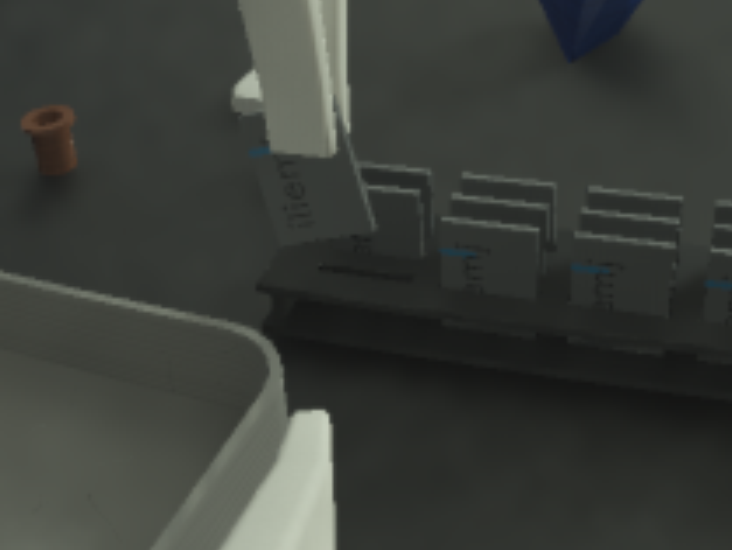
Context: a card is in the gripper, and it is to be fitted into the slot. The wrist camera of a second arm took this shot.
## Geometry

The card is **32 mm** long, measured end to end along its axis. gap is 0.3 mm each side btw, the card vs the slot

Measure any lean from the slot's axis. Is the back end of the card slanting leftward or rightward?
It slants leftward.

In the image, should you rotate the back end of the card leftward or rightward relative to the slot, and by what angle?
Rightward, 12.0°

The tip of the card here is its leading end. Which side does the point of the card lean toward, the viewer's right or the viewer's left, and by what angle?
The viewer's right, 12.0°

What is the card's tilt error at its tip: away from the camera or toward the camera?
The tip is off by 14.6° toward the camera.

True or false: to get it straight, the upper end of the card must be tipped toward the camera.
True

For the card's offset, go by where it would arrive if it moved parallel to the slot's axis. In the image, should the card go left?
No

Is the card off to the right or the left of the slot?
It's off to the left.

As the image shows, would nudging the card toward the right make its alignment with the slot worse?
No

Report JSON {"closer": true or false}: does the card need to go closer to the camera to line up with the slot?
{"closer": false}
